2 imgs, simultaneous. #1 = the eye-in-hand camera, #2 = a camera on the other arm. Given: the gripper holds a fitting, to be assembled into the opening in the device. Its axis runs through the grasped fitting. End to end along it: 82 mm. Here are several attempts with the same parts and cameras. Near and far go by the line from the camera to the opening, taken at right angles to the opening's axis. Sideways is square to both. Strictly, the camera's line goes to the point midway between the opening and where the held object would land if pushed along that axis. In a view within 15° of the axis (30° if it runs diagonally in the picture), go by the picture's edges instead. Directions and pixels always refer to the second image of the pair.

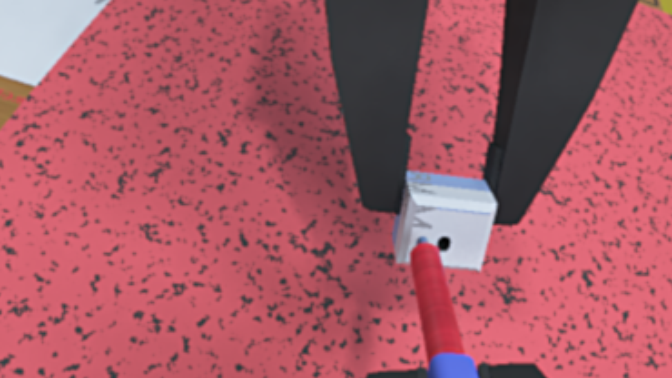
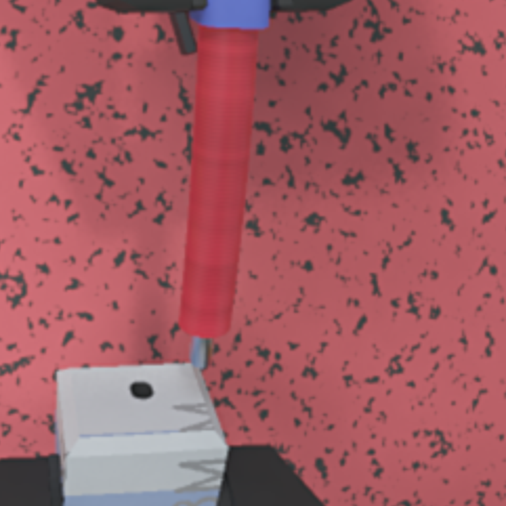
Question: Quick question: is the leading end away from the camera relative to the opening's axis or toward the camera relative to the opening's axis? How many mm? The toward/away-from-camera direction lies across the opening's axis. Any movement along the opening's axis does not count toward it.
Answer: toward, 1.3 mm
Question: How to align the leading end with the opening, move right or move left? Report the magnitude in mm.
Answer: left, 7.2 mm
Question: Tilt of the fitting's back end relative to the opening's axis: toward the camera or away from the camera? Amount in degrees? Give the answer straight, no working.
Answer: away, 2°
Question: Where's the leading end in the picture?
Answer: [200, 360]

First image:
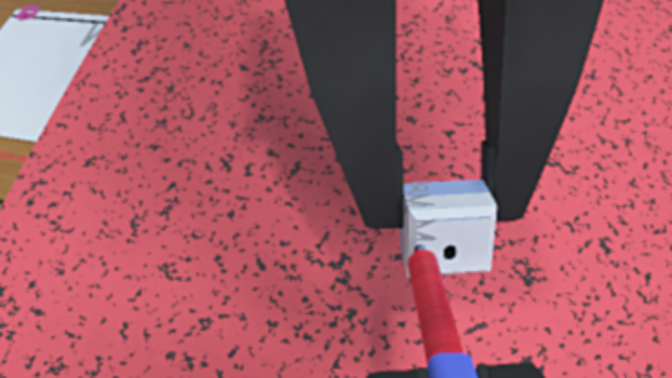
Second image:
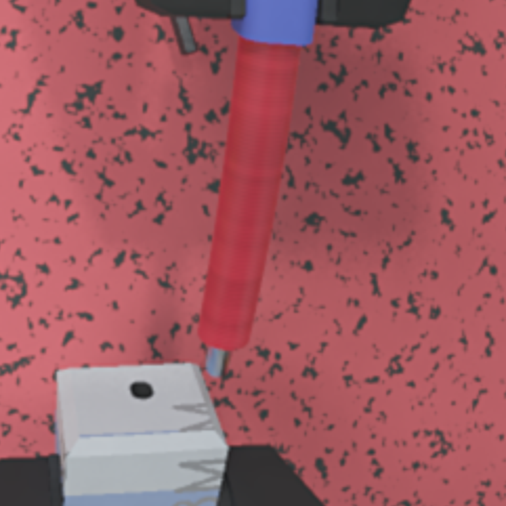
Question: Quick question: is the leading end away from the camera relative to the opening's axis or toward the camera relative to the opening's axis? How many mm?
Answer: toward, 2.6 mm
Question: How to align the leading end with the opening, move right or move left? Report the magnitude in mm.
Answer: left, 9.4 mm
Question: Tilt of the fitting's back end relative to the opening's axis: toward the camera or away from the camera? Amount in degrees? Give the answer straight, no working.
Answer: toward, 2°
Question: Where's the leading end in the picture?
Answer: [216, 368]

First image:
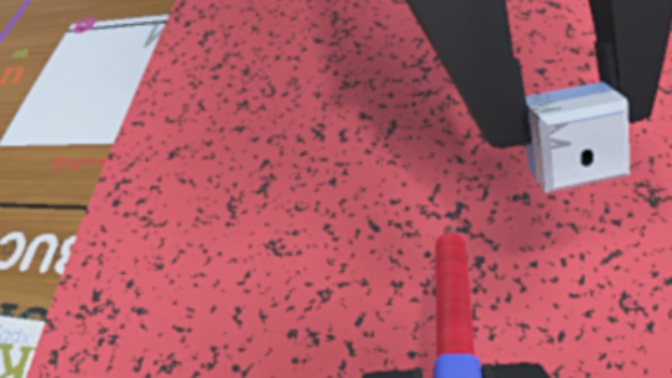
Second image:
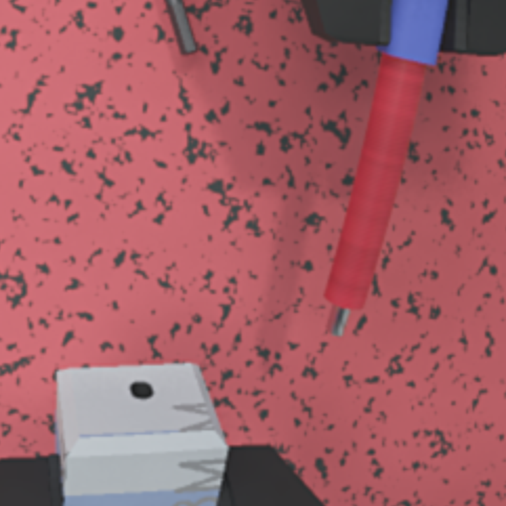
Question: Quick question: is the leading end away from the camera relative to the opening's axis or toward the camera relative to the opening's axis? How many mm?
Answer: away, 21.9 mm
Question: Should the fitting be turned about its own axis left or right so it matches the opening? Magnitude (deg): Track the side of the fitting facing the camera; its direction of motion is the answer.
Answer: right, 10°
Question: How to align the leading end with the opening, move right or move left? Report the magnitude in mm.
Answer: left, 26.2 mm
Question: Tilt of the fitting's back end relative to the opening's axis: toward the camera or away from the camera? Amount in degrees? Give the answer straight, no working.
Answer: away, 7°
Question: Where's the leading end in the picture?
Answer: [334, 331]

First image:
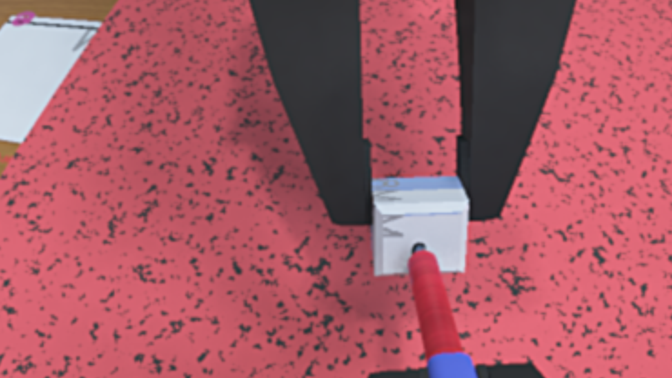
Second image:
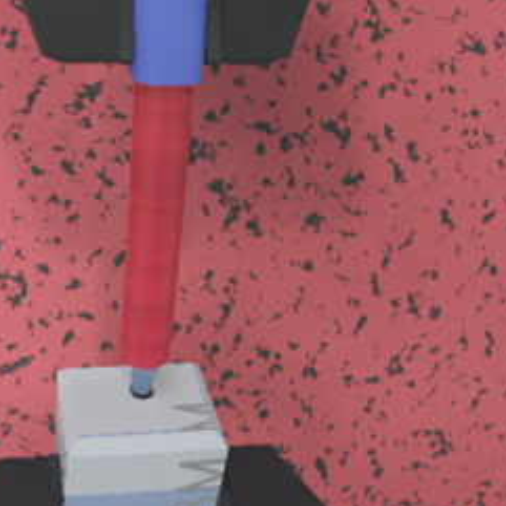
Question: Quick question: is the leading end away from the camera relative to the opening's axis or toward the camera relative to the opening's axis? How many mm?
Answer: away, 0.1 mm
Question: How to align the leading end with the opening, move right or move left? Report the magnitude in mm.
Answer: right, 0.1 mm
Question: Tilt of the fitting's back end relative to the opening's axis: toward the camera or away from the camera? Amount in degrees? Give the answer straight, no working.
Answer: 0°
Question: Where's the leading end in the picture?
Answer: [141, 387]
